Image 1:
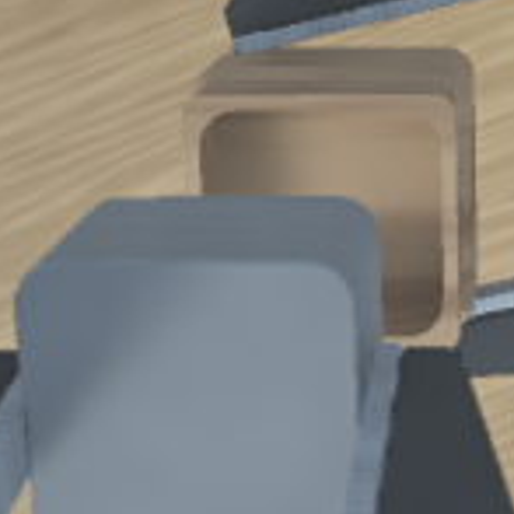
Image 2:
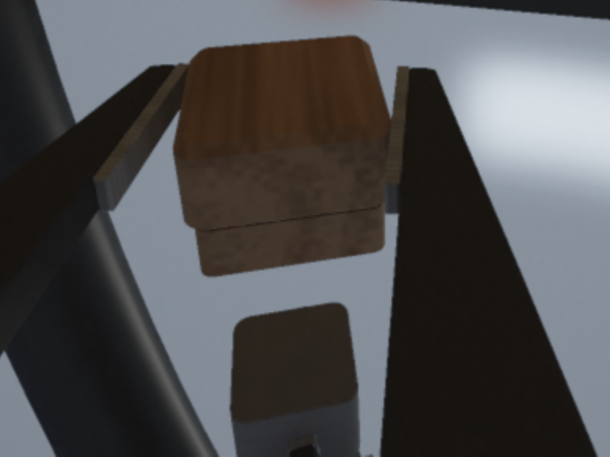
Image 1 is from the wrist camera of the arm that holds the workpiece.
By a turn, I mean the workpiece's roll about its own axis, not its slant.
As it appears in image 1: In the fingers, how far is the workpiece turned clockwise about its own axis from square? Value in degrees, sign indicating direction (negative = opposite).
0.0
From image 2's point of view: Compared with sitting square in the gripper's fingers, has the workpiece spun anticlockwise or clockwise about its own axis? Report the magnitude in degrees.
0.0°
